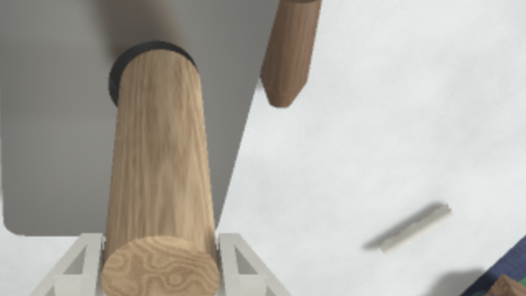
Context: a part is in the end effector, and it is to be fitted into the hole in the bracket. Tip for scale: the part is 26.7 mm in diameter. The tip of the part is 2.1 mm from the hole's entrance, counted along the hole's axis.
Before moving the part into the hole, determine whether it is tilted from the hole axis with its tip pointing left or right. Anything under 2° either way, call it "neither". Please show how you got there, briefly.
Tip at (160, 88)
50 mm back along its center line: (160, 173)
If it were straight, that would be at (182, 184)
The difference has a component of 19.3 px left
At about 3.63 px/mm, that's 19.3 / 3.63 = 5.3 mm
Its tail end leans asin(5.3 / 50) = 6° that way, so its tip points right
Answer: Right

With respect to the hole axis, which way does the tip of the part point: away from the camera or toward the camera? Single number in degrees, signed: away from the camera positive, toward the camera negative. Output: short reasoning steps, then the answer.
If it were straight, the part would be seen about 32° from end-on
It's seen about 27° from end-on
Its tail end leans 32 - 27 = 5° toward the camera, so its tip points away from the camera
Answer: +5

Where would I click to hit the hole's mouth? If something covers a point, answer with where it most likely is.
(153, 83)

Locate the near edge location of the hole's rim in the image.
(144, 42)

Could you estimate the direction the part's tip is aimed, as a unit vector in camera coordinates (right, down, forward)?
[0.00, -0.66, 0.75]

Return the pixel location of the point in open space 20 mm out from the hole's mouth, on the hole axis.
(161, 117)

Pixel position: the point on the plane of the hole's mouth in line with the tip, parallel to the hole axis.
(159, 84)
